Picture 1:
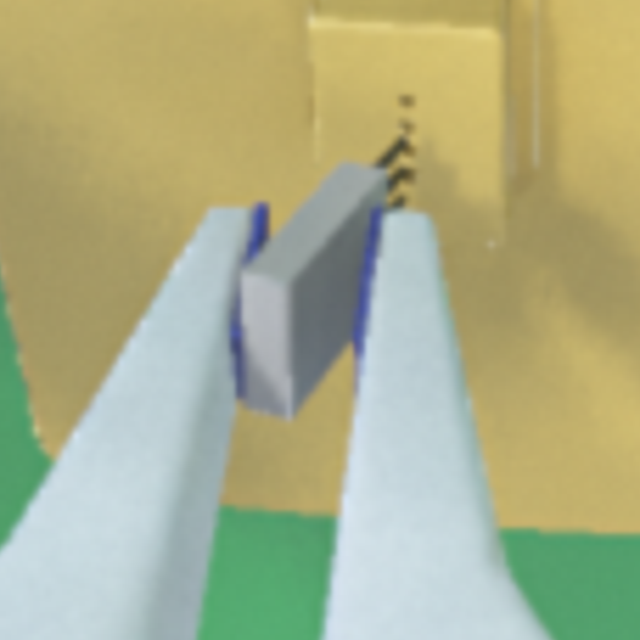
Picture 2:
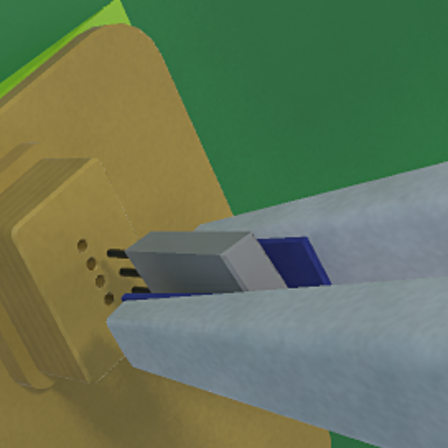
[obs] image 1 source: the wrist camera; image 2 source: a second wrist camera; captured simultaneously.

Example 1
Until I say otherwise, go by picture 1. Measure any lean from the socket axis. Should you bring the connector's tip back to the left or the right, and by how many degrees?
The left, 16°

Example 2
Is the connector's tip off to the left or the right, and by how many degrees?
The right, 16°

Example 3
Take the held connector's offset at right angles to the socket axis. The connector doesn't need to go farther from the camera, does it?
No, it doesn't.

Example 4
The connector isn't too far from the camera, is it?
Yes, it is.

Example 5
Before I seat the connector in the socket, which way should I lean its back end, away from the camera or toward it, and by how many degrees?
Away from the camera, by 11 degrees.

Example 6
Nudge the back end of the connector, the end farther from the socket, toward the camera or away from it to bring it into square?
Away from it

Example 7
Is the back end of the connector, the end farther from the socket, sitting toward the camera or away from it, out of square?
Toward the camera
